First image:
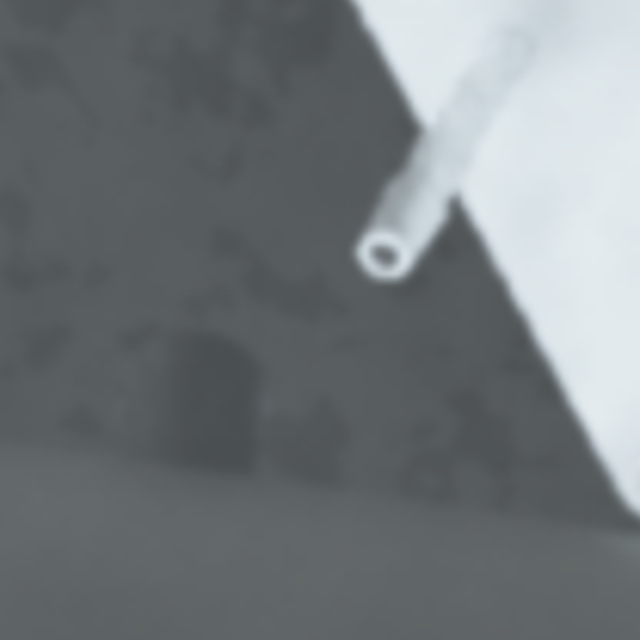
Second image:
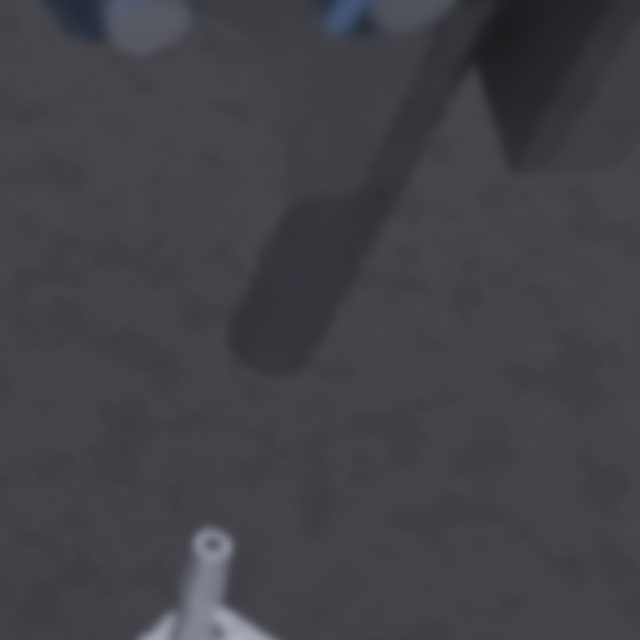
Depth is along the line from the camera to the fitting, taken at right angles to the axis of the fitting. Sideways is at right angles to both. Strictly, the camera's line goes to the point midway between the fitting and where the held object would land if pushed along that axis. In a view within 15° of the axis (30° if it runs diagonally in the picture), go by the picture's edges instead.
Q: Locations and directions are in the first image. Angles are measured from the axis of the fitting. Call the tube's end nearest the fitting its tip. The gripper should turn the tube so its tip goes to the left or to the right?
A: So the tip goes to the right.
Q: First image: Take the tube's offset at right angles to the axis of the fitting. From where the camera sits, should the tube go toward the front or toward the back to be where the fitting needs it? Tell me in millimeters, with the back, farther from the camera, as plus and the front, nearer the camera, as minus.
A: +1.2 mm
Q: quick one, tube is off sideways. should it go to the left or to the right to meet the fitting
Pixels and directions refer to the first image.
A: to the right
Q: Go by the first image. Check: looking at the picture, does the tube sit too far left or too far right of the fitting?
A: Too far left
